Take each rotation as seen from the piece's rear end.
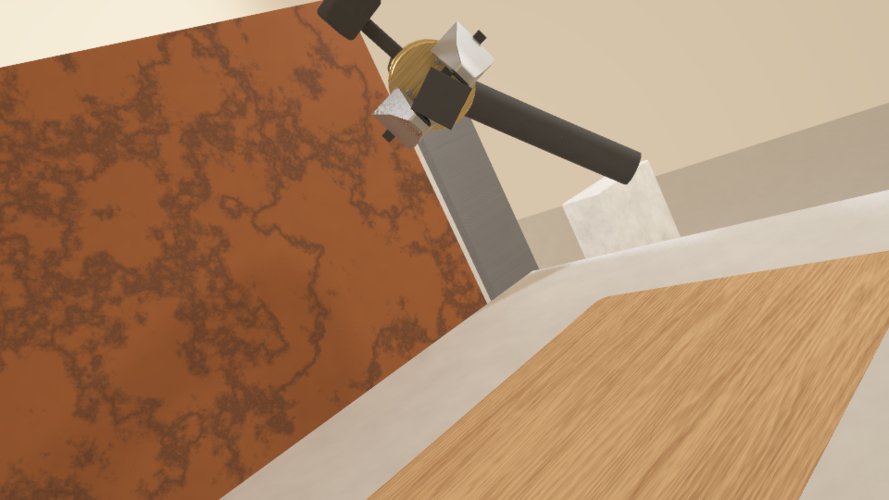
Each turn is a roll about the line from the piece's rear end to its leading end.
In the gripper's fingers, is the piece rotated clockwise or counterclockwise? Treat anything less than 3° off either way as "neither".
Clockwise
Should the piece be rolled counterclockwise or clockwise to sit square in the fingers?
Counterclockwise
